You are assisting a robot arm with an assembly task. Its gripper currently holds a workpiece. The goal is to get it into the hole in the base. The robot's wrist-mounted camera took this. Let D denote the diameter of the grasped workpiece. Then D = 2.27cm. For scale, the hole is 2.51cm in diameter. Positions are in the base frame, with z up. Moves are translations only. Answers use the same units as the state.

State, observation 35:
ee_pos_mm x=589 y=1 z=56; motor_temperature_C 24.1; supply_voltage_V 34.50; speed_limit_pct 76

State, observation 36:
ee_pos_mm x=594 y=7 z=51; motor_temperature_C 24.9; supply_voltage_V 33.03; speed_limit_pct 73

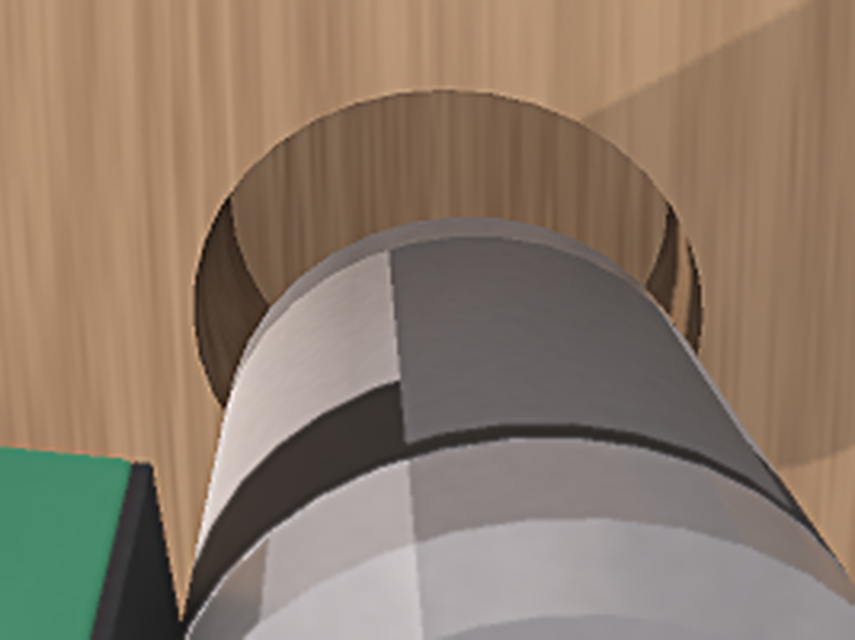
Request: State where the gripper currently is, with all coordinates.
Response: x=594 y=7 z=51

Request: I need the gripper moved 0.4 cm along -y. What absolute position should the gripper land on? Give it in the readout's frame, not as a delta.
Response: x=594 y=3 z=51
